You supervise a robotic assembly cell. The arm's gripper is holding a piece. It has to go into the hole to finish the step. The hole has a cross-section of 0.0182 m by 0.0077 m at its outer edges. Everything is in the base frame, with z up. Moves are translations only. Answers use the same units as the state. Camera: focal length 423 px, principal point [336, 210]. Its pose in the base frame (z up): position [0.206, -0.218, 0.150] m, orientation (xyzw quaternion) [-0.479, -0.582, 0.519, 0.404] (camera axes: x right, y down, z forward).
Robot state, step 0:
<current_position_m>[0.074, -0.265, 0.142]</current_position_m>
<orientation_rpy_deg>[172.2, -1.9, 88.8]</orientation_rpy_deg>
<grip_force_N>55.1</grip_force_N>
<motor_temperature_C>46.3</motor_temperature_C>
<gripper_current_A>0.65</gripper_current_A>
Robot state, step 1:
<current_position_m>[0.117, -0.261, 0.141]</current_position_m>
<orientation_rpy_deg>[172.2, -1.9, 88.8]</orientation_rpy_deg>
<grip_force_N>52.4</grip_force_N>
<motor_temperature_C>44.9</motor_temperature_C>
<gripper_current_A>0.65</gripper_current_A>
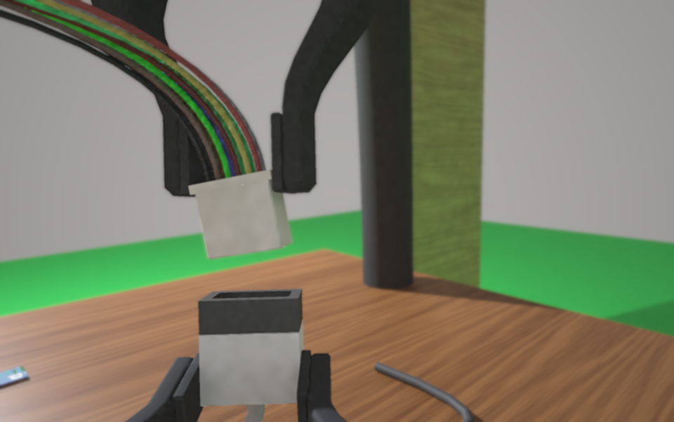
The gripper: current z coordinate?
0.141
